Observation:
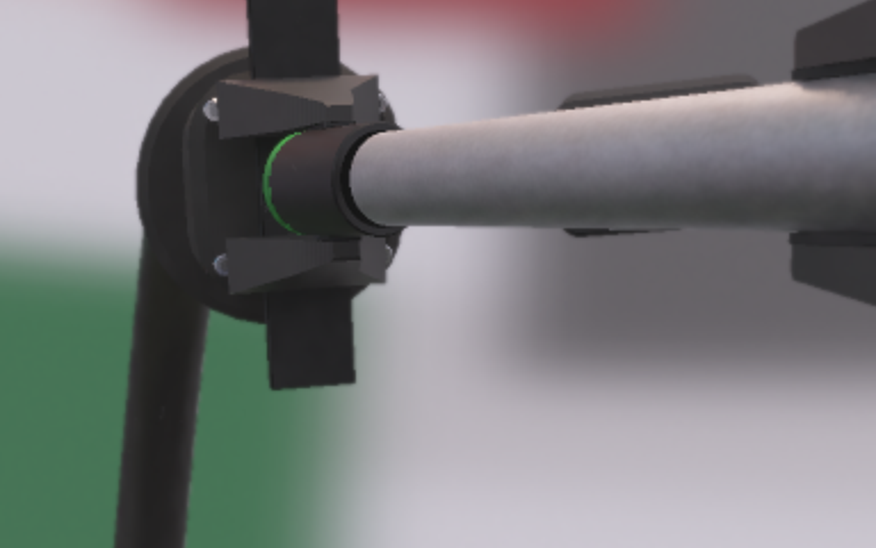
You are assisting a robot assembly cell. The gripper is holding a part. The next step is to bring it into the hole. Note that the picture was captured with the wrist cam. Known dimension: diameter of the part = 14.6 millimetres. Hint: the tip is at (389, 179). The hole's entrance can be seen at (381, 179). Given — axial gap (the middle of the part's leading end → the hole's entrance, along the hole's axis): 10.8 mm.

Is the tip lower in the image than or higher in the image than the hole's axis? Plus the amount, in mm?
0.0 mm
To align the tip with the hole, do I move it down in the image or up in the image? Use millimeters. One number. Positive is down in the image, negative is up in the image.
0.0
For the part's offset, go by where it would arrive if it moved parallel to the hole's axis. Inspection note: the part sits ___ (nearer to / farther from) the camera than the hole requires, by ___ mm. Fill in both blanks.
Nearer to, 5.3 mm
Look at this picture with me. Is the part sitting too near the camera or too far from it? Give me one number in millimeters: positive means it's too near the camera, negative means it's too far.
+5.3 mm
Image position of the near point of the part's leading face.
(350, 181)
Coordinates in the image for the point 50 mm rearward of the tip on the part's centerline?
(619, 166)
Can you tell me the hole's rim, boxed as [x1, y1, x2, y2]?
[340, 130, 421, 227]
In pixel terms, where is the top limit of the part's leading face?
(387, 131)
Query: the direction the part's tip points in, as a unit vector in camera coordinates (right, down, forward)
[-0.48, -0.11, 0.87]
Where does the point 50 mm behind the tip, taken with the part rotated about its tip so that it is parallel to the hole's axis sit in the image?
(619, 165)
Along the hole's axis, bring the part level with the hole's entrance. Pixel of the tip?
(354, 181)
